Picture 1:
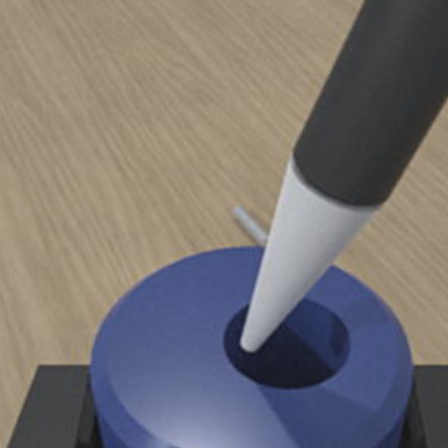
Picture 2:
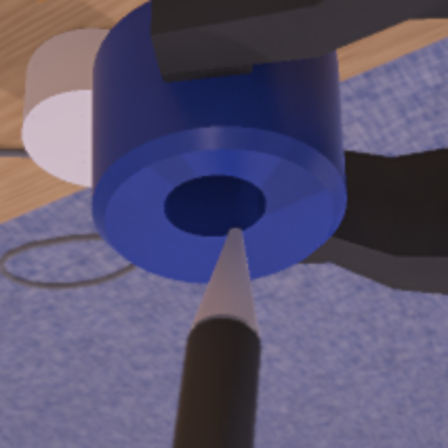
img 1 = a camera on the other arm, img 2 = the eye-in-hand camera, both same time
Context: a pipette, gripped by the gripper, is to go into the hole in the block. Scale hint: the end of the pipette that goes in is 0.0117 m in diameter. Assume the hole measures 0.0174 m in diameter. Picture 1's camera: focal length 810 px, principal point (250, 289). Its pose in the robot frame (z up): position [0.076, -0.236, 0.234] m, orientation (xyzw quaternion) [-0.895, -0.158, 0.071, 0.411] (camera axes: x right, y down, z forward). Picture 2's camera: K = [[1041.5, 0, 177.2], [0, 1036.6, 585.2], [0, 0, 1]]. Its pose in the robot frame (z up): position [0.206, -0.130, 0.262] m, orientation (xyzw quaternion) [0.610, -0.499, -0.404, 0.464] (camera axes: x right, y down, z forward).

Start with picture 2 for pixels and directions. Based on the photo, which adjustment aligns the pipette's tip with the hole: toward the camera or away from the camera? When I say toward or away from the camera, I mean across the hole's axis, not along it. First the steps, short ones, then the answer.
Picture 2: tip at (235, 233), hole at (214, 207)
Picture 1: tip at (249, 344), hole at (286, 340)
Let g be the gap along the axis, d the offset away from picture 2's camera, and s the offset to the right in picture 2
s ≈ 3.4 mm
In picture 2 it looks 4.4 mm out along the axis: 0.82 g + 0.57 d - 0.01 s = 4.4
In picture 1 it looks -4.9 mm across the axis (right is positive): -1.0 d - 0.04 s = -4.9
Solving: g = 2.1 mm, d = 4.8 mm
Answer: Toward
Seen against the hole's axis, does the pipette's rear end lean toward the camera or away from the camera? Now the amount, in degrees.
Toward, 20 degrees
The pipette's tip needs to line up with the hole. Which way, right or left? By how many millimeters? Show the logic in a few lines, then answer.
Tip at (235, 233), hole at (214, 207)
Gap along the axis ≈ 2.1 mm
Pushed straight in, it lands at (235, 222)
Its miss has a component of 19.9 px right
Scale that way ≈ 5.85 px/mm
Offset = 19.9 / 5.85 = 3.4 mm
Answer: Left, 3.4 mm
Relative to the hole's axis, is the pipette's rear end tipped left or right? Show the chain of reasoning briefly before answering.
Tip at (235, 233)
30 mm back along its center line: (223, 353)
If it were straight, that would be at (240, 392)
The difference has a component of 16.5 px left
At about 6.21 px/mm, that's 16.5 / 6.21 = 2.7 mm
Its rear end leans asin(2.7 / 30) = 5° that way, so its tip points right
Answer: Left
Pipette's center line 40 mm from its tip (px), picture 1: (389, 82)
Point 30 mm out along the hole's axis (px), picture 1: (296, 154)
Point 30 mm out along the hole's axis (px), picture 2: (219, 369)
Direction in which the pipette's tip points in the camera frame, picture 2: [0.10, -0.82, 0.57]
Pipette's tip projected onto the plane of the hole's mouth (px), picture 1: (249, 355)
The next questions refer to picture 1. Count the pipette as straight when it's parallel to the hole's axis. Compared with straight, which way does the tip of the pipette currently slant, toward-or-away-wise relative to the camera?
Toward the camera
